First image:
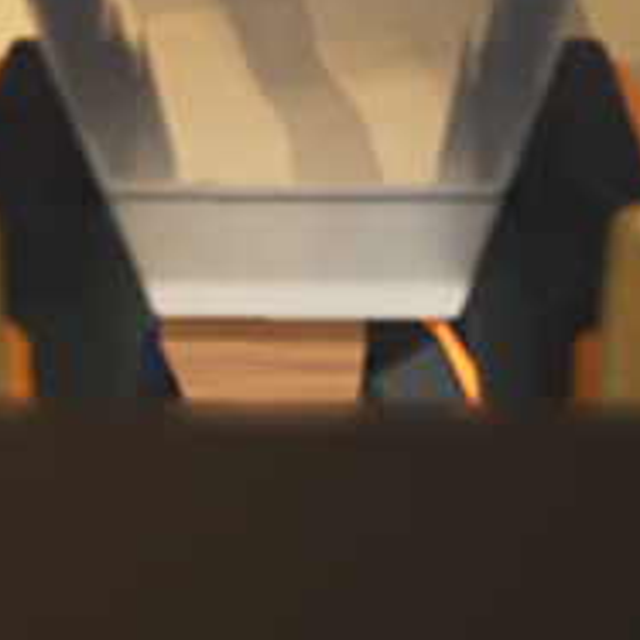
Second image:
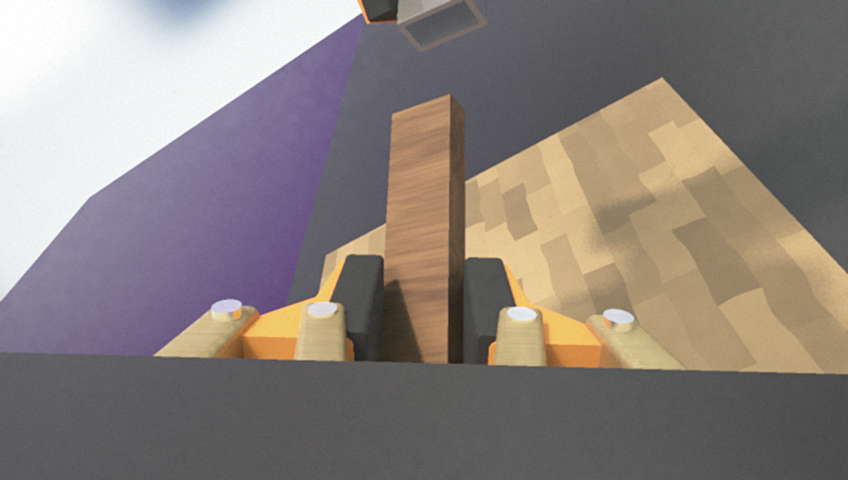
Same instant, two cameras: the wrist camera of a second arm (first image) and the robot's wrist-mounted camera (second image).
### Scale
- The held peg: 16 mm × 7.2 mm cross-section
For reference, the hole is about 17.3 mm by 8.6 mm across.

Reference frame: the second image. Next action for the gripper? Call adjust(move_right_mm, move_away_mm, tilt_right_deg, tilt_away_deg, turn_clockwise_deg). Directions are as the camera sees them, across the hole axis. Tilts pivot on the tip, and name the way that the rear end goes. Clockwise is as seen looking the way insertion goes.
adjust(2.8, -2.1, 0, 0, 0)

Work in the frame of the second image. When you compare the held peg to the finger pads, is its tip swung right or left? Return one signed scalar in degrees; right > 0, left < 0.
0

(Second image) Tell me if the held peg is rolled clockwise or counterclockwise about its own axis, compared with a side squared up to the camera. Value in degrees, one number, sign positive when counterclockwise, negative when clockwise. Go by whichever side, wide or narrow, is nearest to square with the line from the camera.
32

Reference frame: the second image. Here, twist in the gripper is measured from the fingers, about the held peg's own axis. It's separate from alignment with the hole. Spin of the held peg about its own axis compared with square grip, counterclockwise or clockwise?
counterclockwise
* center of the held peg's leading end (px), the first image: [263, 297]
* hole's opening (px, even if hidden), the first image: [306, 229]
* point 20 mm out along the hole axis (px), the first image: [307, 289]
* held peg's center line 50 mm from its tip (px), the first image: [275, 391]
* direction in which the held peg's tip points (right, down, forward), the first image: [-0.02, -0.34, -0.94]
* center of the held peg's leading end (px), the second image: [428, 112]
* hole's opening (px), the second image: [441, 24]
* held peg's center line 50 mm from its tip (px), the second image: [422, 317]
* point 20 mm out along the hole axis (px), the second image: [440, 90]
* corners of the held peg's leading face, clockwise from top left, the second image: [392, 114], [450, 93], [465, 110], [408, 128]
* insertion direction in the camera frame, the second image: [0.03, -0.93, 0.37]
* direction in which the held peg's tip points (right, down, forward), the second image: [0.03, -0.93, 0.37]
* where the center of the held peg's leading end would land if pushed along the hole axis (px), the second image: [430, 30]
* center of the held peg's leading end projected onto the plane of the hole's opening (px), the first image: [254, 224]

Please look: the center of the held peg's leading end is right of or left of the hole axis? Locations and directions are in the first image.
left

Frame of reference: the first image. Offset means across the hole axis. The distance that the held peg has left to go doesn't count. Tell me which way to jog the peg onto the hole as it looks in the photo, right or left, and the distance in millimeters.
Right, 3.5 millimeters
